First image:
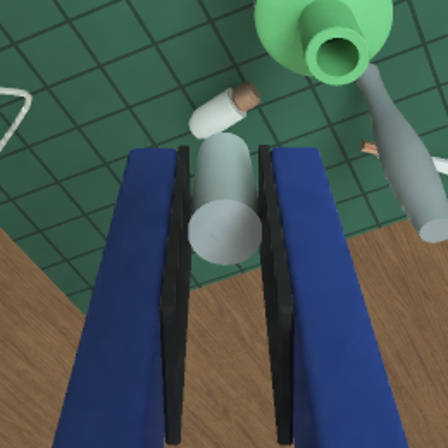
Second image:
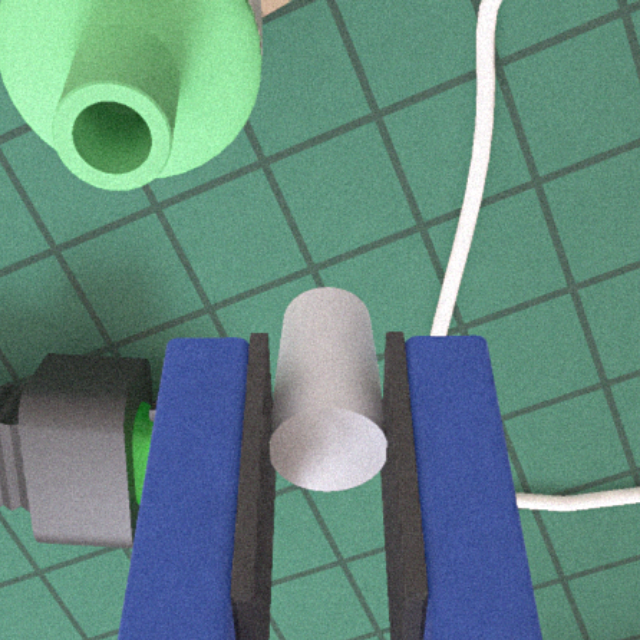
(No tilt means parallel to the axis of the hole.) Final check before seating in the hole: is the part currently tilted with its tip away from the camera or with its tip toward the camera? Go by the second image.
It is tilted with its tip 3.0° toward the camera.
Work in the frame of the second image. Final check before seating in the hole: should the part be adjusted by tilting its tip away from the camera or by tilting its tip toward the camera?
It should be adjusted by tilting its tip 3.0° away from the camera.
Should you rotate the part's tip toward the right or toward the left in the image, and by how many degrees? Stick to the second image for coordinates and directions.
Toward the left, 2.3°
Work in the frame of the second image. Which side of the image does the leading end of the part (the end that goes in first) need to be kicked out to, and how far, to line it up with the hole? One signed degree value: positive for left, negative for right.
2.3°
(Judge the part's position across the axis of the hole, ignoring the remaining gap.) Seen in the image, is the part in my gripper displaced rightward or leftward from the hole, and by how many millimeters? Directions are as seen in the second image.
Rightward, 31.1 mm
